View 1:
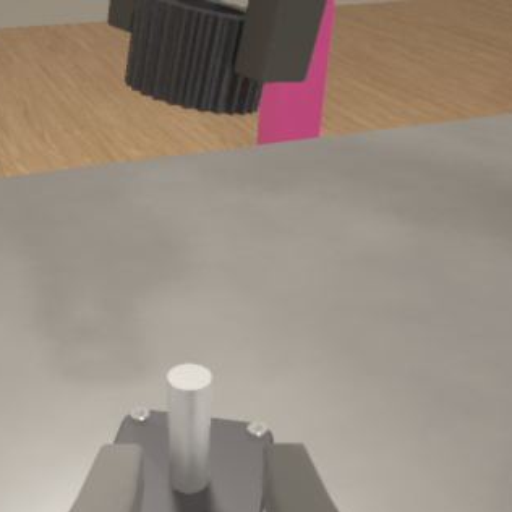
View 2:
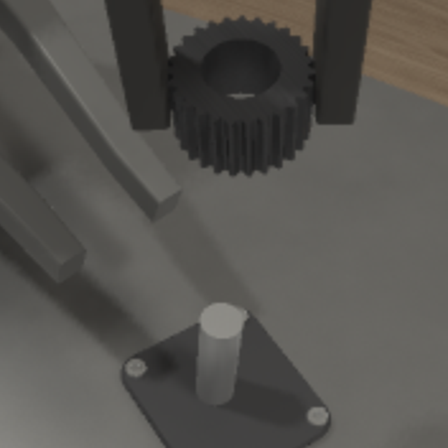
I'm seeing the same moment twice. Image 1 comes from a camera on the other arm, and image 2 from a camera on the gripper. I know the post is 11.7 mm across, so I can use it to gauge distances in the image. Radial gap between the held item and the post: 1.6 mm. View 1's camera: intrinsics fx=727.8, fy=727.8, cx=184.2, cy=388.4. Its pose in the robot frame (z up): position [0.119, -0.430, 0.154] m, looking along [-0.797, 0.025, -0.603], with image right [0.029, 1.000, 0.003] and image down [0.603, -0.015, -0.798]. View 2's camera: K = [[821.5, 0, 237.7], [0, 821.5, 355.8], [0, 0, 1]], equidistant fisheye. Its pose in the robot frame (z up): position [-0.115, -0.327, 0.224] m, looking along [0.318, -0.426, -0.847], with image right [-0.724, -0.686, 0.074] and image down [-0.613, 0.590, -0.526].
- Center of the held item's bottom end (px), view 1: (191, 94)
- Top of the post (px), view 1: (189, 376)
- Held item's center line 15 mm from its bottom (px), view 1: (207, 13)
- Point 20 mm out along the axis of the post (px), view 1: (190, 311)
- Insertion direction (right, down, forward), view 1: [0.00, 0.80, 0.60]
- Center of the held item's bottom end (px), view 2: (242, 121)
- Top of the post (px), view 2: (221, 320)
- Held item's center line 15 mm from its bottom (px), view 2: (240, 72)
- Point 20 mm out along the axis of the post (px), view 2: (226, 275)
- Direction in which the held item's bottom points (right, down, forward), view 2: [0.02, 0.37, 0.93]
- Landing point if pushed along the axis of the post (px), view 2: (221, 320)
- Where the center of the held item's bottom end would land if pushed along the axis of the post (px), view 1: (189, 376)
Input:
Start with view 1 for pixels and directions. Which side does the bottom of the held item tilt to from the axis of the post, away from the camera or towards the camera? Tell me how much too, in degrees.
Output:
Towards, 3.3°
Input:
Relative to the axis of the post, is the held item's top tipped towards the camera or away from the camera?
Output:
Away
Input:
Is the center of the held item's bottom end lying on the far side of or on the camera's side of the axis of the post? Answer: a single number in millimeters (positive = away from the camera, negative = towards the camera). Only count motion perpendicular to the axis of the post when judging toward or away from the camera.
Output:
0.0
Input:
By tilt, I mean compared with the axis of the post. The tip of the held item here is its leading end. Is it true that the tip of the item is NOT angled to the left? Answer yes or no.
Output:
no
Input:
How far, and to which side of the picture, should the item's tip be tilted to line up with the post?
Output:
10.9° to the right
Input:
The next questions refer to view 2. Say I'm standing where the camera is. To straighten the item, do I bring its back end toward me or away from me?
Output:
Away
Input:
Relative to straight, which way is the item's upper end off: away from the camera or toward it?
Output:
Its upper end is off toward the camera.
